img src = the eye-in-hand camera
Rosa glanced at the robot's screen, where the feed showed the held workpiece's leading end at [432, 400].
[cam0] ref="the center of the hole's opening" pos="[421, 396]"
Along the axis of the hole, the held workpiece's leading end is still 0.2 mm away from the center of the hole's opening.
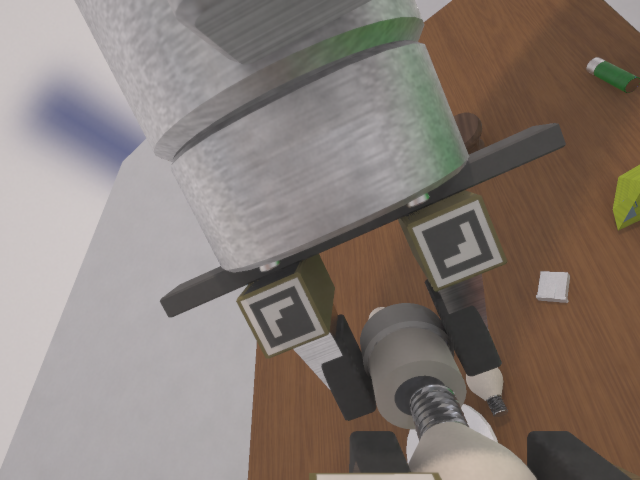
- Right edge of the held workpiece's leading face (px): [454, 394]
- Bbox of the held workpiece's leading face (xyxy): [409, 382, 455, 417]
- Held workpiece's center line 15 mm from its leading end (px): [450, 453]
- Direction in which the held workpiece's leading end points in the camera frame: [-0.02, -0.40, 0.92]
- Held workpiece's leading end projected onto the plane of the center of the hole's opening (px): [432, 400]
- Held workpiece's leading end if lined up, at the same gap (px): [421, 397]
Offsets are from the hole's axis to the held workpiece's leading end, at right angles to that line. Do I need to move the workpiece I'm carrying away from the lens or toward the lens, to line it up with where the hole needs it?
I need to move it toward the lens.
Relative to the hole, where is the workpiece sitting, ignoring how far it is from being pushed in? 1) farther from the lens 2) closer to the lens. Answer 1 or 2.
1
